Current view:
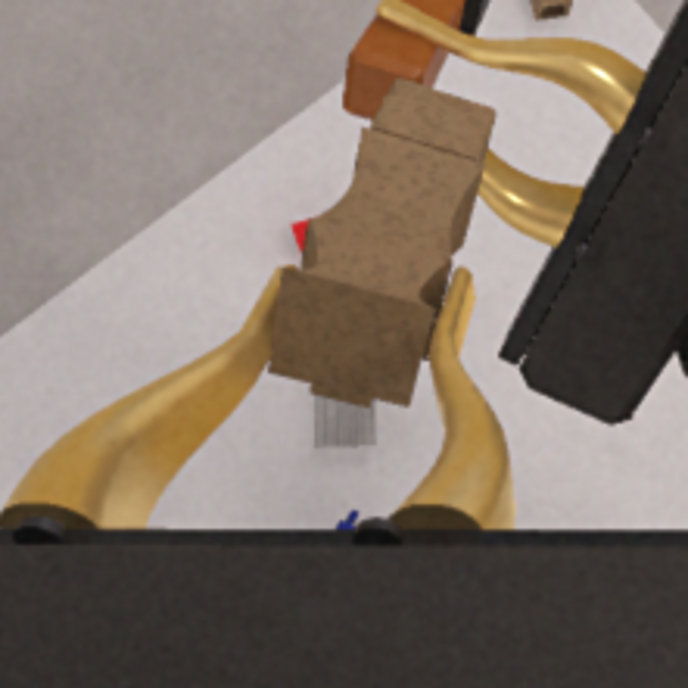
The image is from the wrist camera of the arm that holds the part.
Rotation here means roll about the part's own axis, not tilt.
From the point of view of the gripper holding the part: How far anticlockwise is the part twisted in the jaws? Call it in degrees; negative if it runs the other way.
-19
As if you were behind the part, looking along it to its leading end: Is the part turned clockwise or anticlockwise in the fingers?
clockwise
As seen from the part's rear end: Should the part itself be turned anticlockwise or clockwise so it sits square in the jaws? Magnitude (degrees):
anticlockwise, 19 deg
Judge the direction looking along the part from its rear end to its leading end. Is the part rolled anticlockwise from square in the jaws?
no
